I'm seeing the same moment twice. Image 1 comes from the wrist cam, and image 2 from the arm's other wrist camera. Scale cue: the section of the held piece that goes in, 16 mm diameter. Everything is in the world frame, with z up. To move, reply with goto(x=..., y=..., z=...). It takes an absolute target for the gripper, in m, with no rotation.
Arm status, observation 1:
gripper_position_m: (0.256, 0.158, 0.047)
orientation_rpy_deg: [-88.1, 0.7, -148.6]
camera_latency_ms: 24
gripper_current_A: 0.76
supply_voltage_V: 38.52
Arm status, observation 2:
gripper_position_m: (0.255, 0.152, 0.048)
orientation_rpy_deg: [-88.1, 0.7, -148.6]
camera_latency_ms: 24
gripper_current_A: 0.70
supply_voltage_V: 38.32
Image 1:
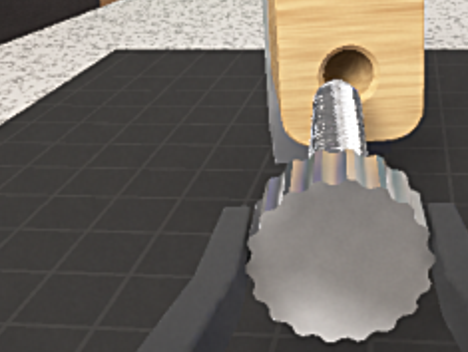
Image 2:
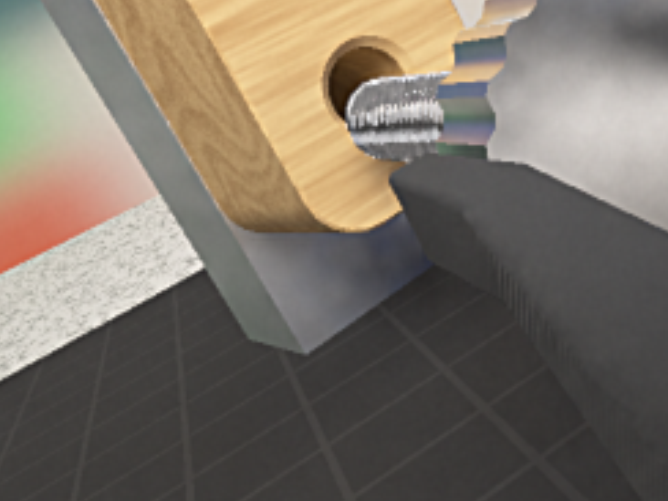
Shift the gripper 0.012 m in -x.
goto(x=0.243, y=0.152, z=0.048)
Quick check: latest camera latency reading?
24 ms
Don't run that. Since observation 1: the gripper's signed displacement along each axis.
(-0.001, -0.006, 0.001)
